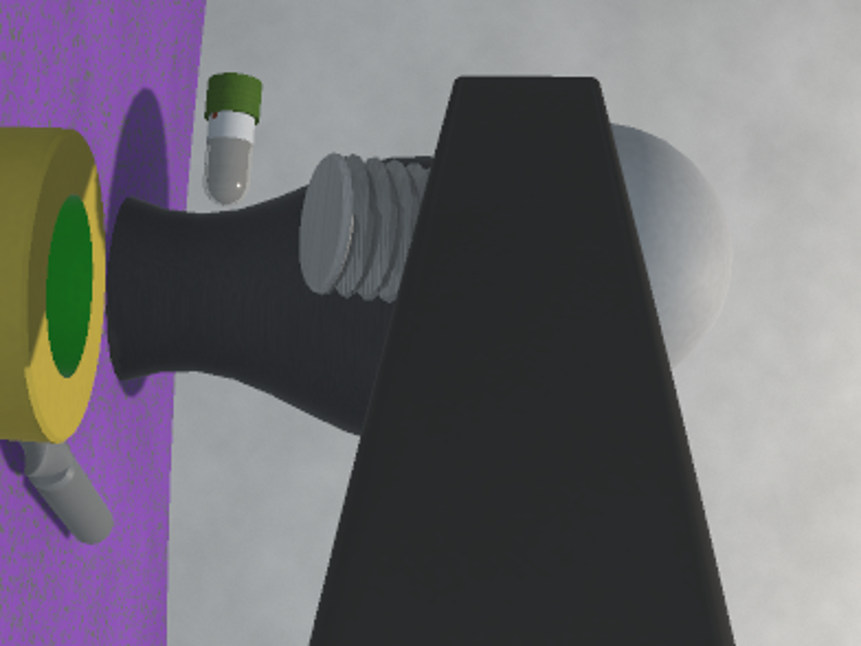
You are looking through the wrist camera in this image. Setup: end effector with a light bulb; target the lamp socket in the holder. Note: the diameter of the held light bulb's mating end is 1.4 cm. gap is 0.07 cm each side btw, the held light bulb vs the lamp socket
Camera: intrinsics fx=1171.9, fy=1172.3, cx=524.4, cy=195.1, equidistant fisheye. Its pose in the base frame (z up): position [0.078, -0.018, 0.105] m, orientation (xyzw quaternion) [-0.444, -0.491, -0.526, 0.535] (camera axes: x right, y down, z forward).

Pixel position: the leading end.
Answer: (320, 222)
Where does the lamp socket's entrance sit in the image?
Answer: (71, 286)
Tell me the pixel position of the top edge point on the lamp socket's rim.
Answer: (75, 194)
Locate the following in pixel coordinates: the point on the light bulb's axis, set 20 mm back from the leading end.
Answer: (505, 245)
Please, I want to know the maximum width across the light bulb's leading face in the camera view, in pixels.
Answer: 140
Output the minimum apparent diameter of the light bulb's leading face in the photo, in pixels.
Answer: 43
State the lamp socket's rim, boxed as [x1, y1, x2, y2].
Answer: [46, 194, 92, 378]
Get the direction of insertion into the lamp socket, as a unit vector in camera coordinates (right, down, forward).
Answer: [-0.99, -0.04, -0.12]
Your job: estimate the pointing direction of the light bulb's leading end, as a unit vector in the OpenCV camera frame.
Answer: [-0.88, -0.13, -0.46]
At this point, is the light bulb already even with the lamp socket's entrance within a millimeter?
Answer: No
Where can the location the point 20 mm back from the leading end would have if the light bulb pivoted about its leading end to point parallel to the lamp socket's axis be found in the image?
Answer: (528, 230)
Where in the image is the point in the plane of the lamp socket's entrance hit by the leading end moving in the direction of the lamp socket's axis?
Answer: (112, 213)
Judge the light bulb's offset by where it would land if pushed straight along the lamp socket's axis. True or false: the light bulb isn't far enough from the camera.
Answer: False
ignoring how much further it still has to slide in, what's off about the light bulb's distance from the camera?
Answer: it's too far
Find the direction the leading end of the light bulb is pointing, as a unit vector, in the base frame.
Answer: [-0.07, -0.36, -0.93]
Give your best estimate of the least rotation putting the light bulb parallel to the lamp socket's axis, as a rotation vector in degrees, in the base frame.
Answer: [21, -4, 0]
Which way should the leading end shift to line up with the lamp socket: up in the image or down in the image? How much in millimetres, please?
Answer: 7 mm down
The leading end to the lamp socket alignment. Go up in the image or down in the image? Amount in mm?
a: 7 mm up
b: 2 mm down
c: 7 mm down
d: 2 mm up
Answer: c
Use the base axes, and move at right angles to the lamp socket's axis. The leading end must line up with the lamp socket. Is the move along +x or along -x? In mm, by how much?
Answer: 7 mm +x
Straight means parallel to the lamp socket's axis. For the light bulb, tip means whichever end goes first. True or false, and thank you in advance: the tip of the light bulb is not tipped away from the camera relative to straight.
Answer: True
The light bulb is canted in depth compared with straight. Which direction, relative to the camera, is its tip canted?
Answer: Toward the camera
